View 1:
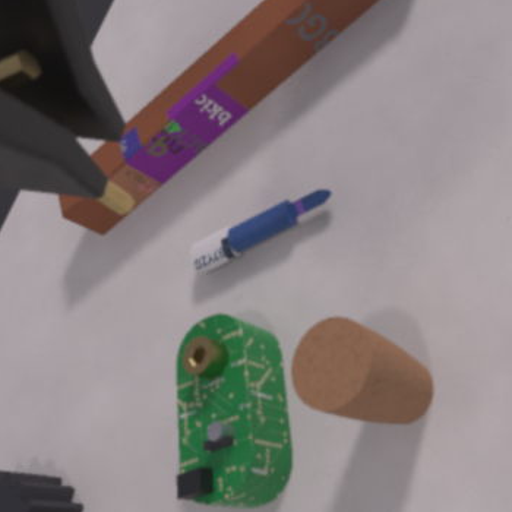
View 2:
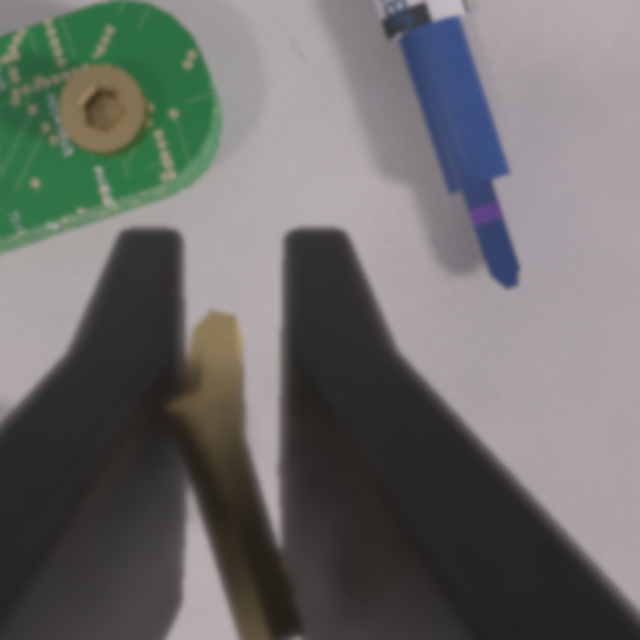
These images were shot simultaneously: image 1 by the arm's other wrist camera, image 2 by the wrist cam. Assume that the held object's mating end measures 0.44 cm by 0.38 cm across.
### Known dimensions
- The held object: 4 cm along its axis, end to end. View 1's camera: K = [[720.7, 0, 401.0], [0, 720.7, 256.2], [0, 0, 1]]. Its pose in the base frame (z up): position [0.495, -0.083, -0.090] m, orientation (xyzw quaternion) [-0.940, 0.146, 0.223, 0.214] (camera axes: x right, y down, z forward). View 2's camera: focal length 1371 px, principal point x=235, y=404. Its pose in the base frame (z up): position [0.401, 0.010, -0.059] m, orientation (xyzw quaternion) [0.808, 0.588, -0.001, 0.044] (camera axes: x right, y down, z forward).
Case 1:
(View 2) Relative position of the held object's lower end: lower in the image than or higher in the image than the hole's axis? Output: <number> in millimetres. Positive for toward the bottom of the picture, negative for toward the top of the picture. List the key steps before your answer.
Tip at x=218, y=333, hole at x=101, y=108
Gap along the axis ≈ 51.8 mm
Pushed straight in, it lands at x=245, y=325
Its miss has a component of 217.8 px toward the bottom of the picture
Scale that way ≈ 8.21 px/mm
Offset = 217.8 / 8.21 = 26.5 mm
=> 26.5
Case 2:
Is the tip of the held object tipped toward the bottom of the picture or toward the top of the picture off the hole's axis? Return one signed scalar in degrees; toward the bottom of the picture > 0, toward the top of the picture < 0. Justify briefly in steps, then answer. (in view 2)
Tip at x=218, y=333
30 mm back along its center line: x=212, y=406
If it were straight, that would be at x=187, y=342
The difference has a component of 64.8 px toward the bottom of the picture
At about 15.66 px/mm, that's 64.8 / 15.66 = 4.1 mm
Its rear end leans asin(4.1 / 30) = 8° that way, so its tip points toward the top of the picture
=> -8
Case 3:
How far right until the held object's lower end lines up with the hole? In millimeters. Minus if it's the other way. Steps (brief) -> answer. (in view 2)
Tip at x=218, y=333, hole at x=101, y=108
Gap along the axis ≈ 51.8 mm
Pushed straight in, it lands at x=245, y=325
Its miss has a component of 143.4 px right
Scale that way ≈ 8.12 px/mm
Offset = 143.4 / 8.12 = 17.7 mm
=> -17.7
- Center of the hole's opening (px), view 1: x=197, y=355
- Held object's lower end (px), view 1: x=126, y=205
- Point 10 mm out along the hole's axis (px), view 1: x=169, y=346
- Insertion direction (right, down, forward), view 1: [0.48, 0.34, 0.81]
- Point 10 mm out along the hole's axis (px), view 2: x=88, y=95
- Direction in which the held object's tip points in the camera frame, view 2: [0.00, -0.21, 0.98]
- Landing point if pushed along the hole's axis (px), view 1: x=286, y=285
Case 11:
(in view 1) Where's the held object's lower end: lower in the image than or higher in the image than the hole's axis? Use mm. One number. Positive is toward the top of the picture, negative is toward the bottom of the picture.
25.1
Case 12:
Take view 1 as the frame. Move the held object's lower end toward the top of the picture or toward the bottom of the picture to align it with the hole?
Down
